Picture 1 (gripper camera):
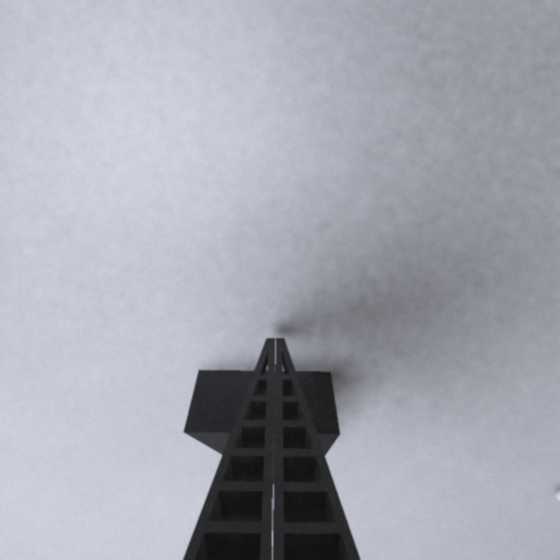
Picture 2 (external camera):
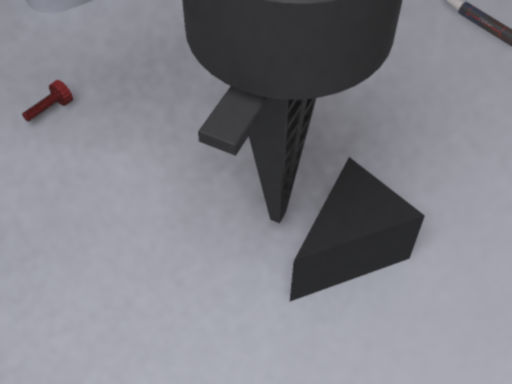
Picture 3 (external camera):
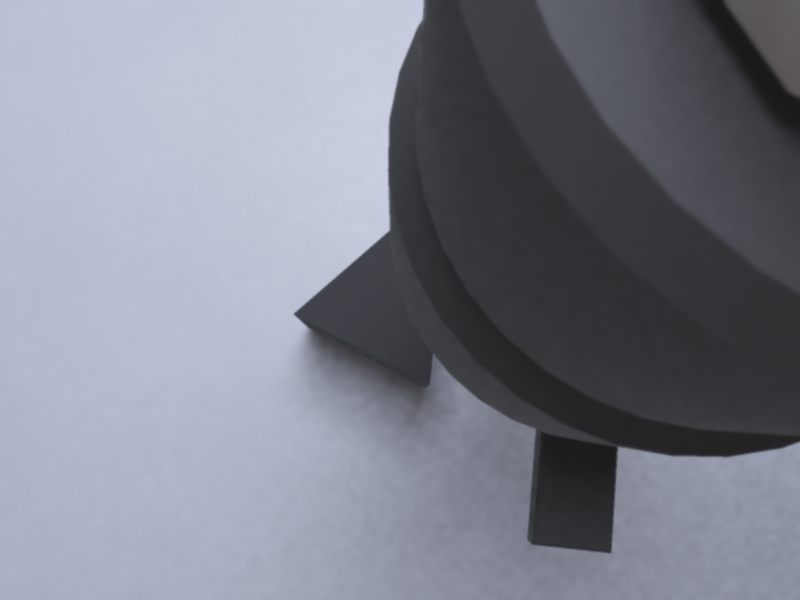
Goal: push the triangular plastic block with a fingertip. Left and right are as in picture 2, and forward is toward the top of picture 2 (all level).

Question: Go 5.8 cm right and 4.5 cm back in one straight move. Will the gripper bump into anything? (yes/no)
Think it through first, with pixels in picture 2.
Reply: Path of the gripper's tip: [278, 215] to [407, 298]
Height above the table: 0.8 cm to 0.8 cm
After 1.9 cm, a finger hits the triangular plastic block at [326, 200].
Answer: yes
